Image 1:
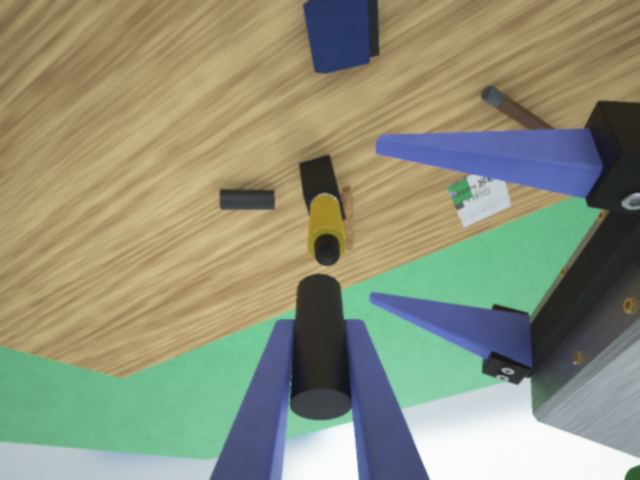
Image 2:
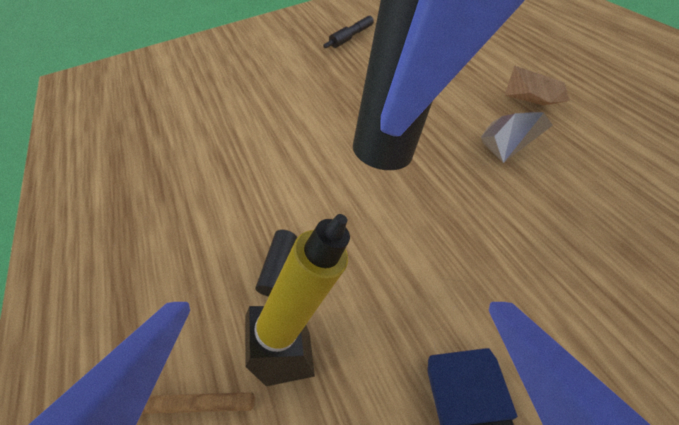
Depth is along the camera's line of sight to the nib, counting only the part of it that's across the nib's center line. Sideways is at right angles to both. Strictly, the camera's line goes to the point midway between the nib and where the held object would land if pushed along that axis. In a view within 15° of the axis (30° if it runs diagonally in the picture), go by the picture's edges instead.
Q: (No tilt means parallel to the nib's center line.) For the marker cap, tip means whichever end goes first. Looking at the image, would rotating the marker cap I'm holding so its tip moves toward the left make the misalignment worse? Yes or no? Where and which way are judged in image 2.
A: No
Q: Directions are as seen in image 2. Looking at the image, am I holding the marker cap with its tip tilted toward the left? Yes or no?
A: No
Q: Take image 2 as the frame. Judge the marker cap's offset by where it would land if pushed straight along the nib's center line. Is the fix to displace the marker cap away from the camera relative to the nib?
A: No
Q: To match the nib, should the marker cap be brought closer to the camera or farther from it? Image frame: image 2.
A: Closer
